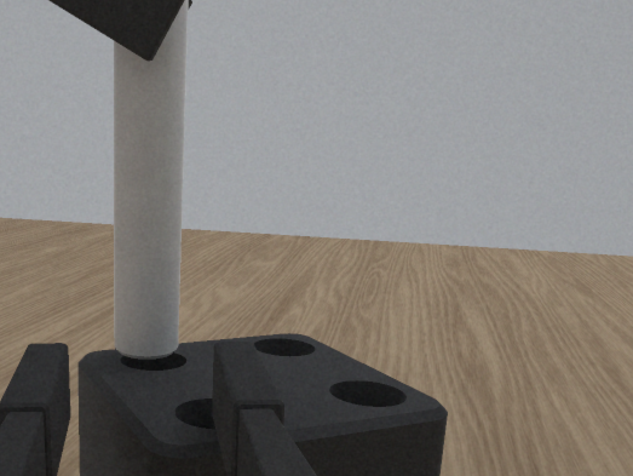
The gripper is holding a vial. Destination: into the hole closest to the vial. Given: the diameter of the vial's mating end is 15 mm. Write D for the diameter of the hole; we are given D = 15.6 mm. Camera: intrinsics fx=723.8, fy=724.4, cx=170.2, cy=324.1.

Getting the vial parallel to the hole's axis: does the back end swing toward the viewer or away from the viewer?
Away

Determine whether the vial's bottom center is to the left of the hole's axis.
Yes

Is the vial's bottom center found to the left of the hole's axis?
Yes
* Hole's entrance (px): (153, 360)
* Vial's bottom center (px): (146, 348)
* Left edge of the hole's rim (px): (120, 359)
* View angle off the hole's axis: 72 deg
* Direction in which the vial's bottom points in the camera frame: [-0.02, 0.95, 0.33]
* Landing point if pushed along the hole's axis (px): (146, 359)
